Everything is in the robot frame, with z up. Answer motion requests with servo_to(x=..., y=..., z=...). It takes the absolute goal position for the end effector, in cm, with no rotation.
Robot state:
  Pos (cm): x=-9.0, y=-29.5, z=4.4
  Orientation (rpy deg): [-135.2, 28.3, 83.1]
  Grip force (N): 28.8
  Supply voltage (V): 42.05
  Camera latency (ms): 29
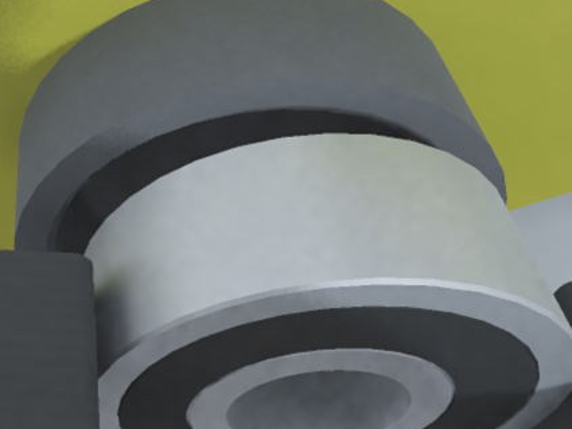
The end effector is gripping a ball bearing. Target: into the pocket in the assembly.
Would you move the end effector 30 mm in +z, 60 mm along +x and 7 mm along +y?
servo_to(x=-3.0, y=-28.8, z=7.4)

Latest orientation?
[-135.2, 28.3, 83.1]
